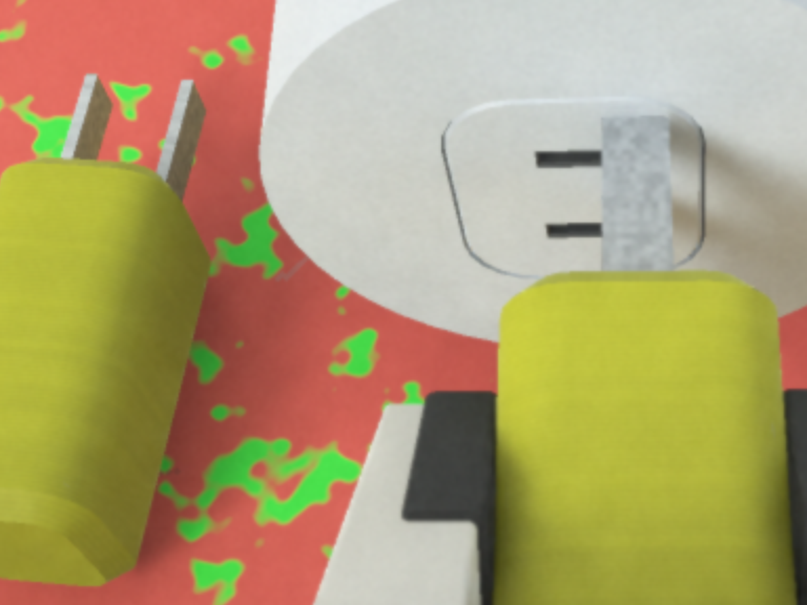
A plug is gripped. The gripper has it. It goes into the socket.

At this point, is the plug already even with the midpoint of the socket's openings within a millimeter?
Yes
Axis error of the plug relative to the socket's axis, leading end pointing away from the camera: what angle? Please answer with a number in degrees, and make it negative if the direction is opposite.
0
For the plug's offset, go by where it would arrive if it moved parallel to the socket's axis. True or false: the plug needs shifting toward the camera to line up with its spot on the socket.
False
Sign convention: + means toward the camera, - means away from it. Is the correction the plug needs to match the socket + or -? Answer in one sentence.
The correction is -.
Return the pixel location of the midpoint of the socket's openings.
(578, 195)
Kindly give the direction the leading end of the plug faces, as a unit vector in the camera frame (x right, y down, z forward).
[-0.01, -0.90, 0.43]
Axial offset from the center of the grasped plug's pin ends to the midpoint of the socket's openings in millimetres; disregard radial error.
0.2 mm
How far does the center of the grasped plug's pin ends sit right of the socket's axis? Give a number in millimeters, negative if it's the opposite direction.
5.5
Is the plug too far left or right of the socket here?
right
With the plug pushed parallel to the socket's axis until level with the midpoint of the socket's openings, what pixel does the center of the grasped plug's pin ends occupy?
(633, 157)
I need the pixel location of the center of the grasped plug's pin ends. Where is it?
(633, 159)
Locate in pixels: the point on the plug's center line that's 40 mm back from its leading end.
(641, 538)
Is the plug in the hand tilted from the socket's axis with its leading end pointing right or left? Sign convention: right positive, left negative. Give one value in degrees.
-1
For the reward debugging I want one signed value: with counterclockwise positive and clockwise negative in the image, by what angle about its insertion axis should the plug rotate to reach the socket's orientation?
3°
